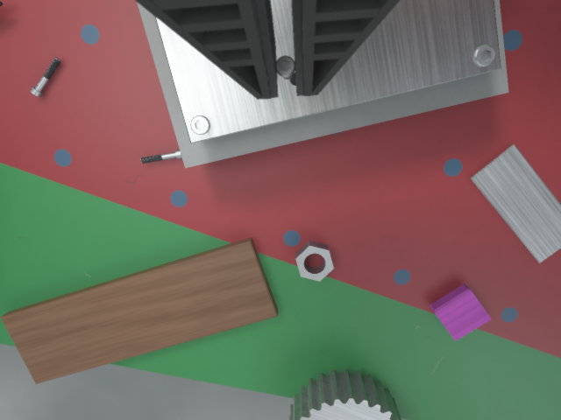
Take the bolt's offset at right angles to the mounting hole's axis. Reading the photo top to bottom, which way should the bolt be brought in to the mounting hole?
Toward the top
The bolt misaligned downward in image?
Yes
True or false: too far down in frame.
True
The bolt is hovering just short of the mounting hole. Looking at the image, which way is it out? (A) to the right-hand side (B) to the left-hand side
B
